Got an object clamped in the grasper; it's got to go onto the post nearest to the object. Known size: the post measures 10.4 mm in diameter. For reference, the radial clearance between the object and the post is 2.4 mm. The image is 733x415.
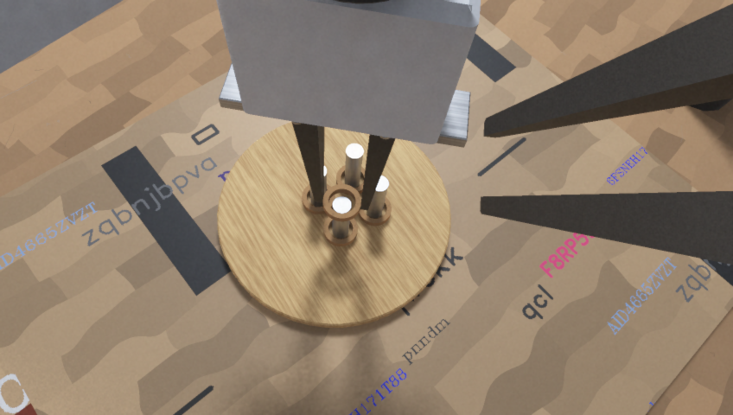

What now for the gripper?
It's lined up and straight, so slide it straight on.

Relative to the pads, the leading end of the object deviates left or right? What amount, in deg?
Unclear from this view: somewhere between 17 deg left and 12 deg right. A closer look or another angle would help.
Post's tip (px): (342, 204)
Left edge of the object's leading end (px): (323, 203)
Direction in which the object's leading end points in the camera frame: [-0.07, 0.44, 0.89]
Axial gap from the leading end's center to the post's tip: 0.1 mm
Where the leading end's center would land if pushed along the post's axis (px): (342, 204)
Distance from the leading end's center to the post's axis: 0.0 mm
